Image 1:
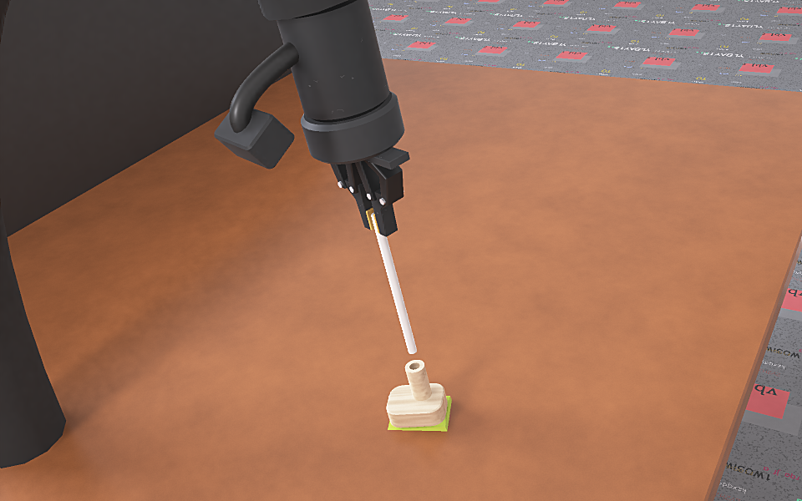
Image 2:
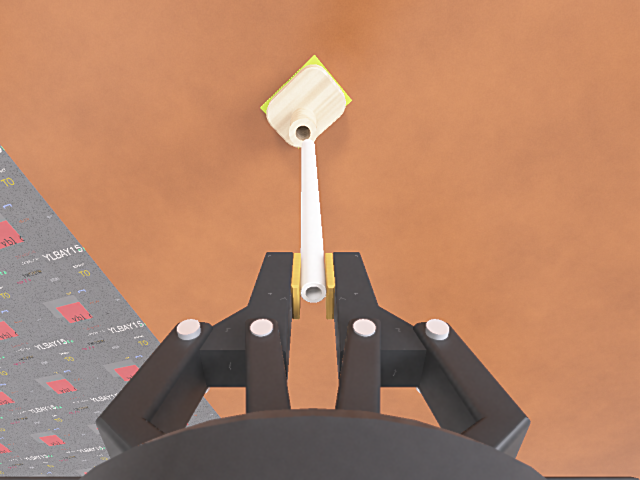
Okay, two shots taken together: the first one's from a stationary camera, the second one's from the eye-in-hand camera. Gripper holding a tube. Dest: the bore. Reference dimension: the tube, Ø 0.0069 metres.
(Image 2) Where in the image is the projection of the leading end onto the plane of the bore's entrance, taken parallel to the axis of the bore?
(308,139)

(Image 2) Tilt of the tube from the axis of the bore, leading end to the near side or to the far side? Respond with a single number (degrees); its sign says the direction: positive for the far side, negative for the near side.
-0.4

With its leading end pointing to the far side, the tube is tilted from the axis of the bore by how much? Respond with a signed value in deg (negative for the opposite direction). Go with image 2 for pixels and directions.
-0.4

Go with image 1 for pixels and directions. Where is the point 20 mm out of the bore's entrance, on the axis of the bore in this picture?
(409,346)

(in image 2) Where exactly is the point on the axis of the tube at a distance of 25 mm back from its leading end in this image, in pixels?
(308,161)

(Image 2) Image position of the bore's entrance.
(303,133)

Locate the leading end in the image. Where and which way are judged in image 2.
(308,145)

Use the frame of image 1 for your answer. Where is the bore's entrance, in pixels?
(414,366)

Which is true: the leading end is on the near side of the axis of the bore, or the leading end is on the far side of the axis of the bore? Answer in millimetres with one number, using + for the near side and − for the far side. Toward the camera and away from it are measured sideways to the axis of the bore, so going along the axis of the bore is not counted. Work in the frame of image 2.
-3.5

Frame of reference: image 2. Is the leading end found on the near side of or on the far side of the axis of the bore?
Far side

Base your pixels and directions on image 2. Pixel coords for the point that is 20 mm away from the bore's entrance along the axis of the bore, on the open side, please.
(302,143)

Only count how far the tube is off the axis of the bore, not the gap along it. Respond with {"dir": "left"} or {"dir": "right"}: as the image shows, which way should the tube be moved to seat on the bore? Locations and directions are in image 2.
{"dir": "left"}

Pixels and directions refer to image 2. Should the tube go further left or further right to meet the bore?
left

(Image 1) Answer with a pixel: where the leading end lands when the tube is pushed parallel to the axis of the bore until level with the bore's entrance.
(415,362)

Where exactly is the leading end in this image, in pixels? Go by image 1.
(412,351)
